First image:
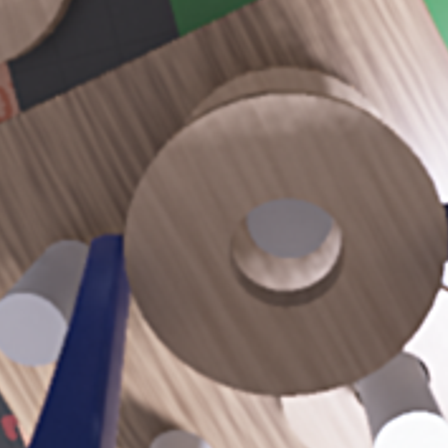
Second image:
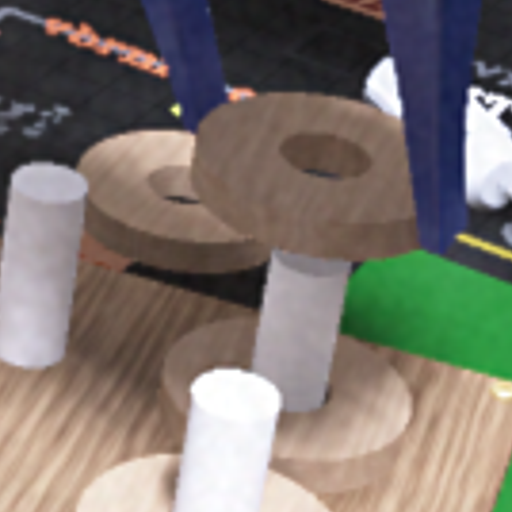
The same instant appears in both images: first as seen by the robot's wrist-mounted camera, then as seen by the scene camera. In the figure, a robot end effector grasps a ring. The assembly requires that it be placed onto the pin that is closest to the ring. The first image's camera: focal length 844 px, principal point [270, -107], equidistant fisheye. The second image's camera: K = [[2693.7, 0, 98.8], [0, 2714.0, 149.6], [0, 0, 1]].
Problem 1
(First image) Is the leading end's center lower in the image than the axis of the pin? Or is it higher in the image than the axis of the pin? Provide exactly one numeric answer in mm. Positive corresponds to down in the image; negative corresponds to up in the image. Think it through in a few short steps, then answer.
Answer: Leading end at [285, 239], pin at [290, 218]
Gap along the axis ≈ 13.6 mm
Pushed straight on, it lands at [283, 219]
Its miss has a component of 0.9 px down in the image
Scale that way ≈ 5.32 px/mm
Offset = 0.9 / 5.32 = 0.2 mm
Answer: 0.2
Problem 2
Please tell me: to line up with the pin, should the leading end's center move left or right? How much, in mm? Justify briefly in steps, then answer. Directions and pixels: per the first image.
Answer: Leading end at [285, 239], pin at [290, 218]
Gap along the axis ≈ 13.6 mm
Pushed straight on, it lands at [283, 219]
Its miss has a component of 6.3 px left
Scale that way ≈ 5.63 px/mm
Offset = 6.3 / 5.63 = 1.1 mm
Answer: Right, 1.1 mm
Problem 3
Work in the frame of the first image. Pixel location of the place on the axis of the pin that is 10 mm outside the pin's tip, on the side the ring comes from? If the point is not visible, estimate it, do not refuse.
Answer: [292, 232]
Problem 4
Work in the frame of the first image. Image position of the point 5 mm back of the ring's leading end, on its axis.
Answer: [286, 248]
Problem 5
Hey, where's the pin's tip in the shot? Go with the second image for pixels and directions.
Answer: [312, 255]
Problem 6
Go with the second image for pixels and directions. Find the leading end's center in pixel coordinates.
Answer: [318, 192]
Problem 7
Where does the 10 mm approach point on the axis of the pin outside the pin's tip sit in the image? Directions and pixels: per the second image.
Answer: [320, 211]
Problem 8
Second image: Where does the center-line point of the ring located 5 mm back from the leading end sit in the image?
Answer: [322, 170]
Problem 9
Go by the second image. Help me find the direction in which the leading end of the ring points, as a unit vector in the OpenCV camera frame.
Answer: [-0.13, 0.87, 0.48]
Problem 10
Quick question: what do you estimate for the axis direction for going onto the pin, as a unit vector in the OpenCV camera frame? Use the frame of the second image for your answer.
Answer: [-0.13, 0.87, 0.48]
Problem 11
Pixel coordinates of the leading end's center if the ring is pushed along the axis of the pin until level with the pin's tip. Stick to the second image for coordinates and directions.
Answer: [307, 253]
